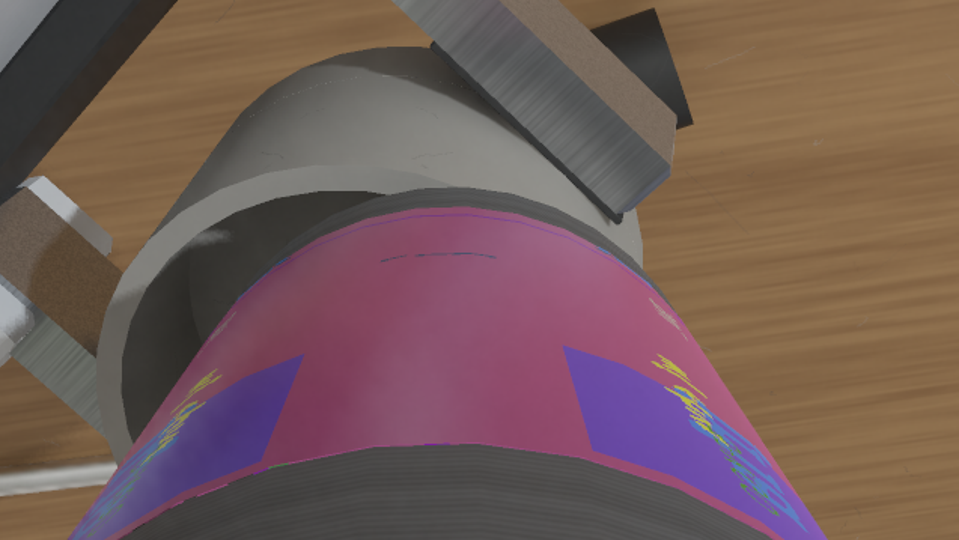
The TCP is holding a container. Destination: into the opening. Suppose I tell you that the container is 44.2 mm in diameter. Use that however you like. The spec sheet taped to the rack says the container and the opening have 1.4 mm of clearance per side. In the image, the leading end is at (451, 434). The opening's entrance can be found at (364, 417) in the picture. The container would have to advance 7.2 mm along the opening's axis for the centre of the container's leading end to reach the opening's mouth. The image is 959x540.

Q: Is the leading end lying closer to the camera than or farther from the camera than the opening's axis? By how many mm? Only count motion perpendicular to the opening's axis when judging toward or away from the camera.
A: closer, 6 mm
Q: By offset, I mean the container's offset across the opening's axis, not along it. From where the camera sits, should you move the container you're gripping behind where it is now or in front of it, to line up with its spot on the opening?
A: Behind
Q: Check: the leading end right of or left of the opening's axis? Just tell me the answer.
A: right
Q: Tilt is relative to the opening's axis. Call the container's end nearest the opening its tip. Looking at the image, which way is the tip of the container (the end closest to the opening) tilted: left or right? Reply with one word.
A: left
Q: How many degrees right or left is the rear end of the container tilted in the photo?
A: 3° right.
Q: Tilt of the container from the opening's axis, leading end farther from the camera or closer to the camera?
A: farther
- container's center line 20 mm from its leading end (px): (450, 524)
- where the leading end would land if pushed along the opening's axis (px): (461, 388)
